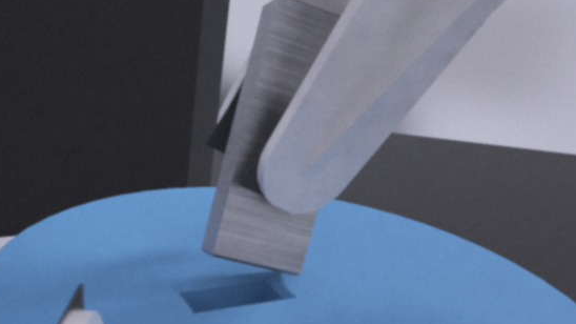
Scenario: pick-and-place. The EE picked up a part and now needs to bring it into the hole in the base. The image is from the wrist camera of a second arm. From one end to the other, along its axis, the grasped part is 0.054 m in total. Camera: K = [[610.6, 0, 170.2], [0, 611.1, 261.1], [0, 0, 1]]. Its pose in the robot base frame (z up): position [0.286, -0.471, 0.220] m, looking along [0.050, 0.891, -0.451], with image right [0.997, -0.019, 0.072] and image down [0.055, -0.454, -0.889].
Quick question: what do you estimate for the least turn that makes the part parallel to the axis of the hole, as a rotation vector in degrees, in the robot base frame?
[21, -11, 0]

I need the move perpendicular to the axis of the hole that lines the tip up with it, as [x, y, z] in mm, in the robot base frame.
[-3.7, -5.1, 0.0]

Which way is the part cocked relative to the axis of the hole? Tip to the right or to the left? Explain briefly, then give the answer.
Tip at (249, 264)
50 mm back along its center line: (310, 33)
If it were straight, that would be at (285, 16)
The difference has a component of 30.4 px to the right
At about 5.21 px/mm, that's 30.4 / 5.21 = 5.8 mm
Its rear end leans asin(5.8 / 50) = 7° that way, so its tip points to the left
So: left

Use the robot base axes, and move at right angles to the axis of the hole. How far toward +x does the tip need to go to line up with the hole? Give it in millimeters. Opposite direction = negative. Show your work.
Move to the right ≈ -2.7 mm, along [0.98, -0.19, 0.00]
Move further from the camera ≈ -5.6 mm, along [0.19, 0.98, 0.00]
x: -2.7 × 0.98 + -5.6 × 0.19 = -3.7 mm
So: -3.7

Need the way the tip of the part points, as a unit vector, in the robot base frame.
[-0.19, -0.35, -0.92]

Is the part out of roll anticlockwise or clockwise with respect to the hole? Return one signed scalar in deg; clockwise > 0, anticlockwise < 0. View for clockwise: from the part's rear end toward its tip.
+10

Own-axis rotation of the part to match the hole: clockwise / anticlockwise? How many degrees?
anticlockwise, 10°

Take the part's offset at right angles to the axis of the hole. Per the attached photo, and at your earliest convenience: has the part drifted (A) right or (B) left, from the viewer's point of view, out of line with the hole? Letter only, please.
A

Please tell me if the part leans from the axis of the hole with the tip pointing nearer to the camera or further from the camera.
nearer

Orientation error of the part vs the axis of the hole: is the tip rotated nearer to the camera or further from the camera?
nearer

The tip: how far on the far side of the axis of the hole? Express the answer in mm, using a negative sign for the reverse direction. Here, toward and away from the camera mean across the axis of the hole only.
+5.6

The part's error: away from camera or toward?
Away from the camera.

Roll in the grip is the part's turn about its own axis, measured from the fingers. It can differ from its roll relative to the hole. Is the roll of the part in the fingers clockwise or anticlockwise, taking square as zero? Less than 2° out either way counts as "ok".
clockwise

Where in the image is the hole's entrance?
(233, 290)

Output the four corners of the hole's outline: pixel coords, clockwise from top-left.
(178, 286), (265, 275), (287, 295), (196, 308)

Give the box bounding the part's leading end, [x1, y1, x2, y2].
[203, 252, 295, 275]

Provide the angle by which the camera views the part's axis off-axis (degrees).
86°

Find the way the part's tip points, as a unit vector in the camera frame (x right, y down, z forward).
[-0.24, 0.97, 0.09]

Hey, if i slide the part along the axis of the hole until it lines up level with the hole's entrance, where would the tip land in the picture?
(247, 280)
